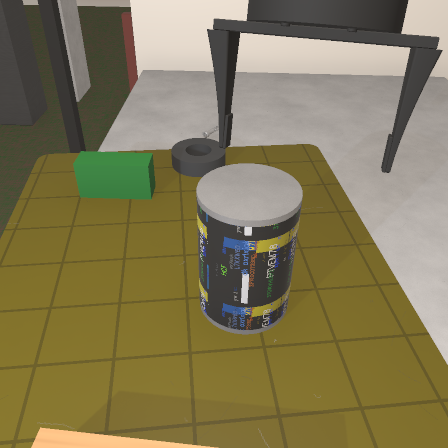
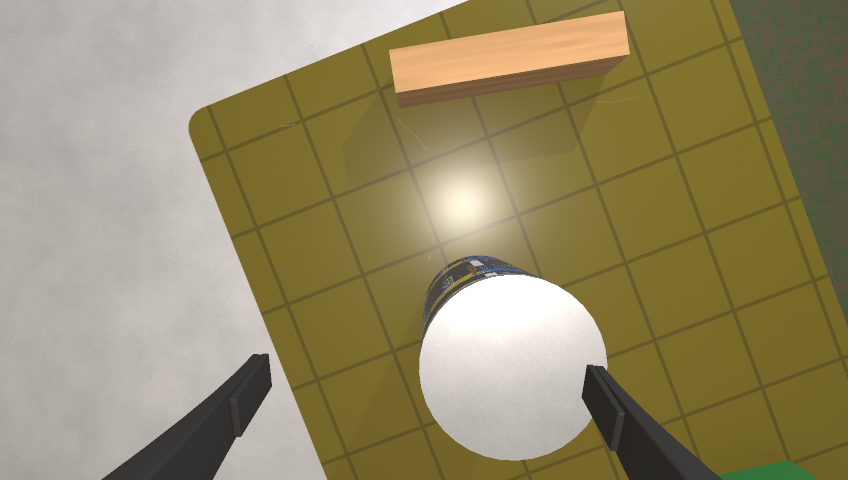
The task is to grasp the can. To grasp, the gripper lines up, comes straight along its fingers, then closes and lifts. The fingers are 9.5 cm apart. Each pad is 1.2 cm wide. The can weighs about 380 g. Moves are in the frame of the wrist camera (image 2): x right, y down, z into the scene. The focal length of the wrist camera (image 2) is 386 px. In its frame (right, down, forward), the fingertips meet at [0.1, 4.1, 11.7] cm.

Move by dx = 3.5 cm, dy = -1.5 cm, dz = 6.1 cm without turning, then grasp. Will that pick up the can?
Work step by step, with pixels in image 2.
Open fingertips: [398, 292] and [604, 298]
Their height above the table: 8.3 cm
Way in: clear.
The fingers overlap it by 3.0 cm from their tips.
Width at the pads: 6.7 cm
Once gripped, the pads press on it about 10° from head-on.
Weight: about 380 g
Center of mass: [491, 331]
The pads can hold that.
Answer: Yes.
